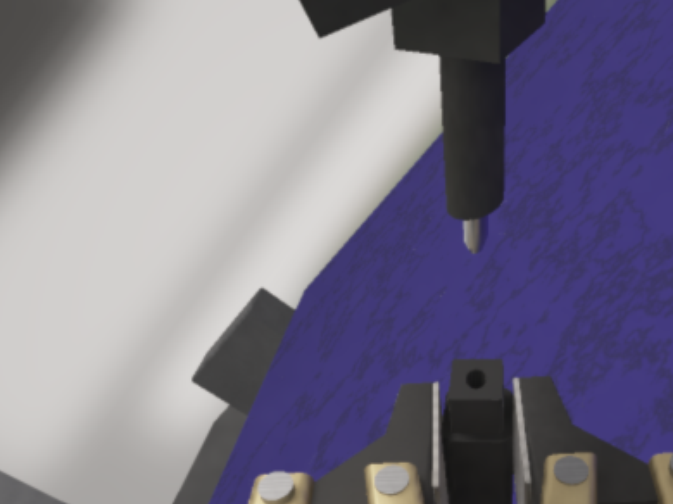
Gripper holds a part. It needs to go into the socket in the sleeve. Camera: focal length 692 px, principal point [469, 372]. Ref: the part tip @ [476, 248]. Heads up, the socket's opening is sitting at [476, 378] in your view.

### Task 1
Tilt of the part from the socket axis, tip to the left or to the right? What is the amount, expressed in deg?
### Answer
1.1° left
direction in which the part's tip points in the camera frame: [0.02, 0.74, 0.68]
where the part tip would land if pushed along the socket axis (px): [483, 420]
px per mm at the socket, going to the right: 6.7
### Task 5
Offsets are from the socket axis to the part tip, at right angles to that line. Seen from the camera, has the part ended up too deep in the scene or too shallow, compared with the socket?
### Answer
Too shallow
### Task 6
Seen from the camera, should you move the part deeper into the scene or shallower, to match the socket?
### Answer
Deeper
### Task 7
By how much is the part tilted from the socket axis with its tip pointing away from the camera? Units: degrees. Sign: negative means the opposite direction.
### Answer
2.0
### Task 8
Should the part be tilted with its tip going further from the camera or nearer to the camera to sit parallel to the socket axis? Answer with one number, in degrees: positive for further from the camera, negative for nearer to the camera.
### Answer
-2.0
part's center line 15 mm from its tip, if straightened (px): [471, 116]
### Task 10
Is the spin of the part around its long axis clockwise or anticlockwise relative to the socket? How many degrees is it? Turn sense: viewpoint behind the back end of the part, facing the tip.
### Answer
20.5° clockwise
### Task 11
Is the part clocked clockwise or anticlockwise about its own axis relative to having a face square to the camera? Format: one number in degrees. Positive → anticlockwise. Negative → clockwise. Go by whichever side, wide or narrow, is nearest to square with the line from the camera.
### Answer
-24.0
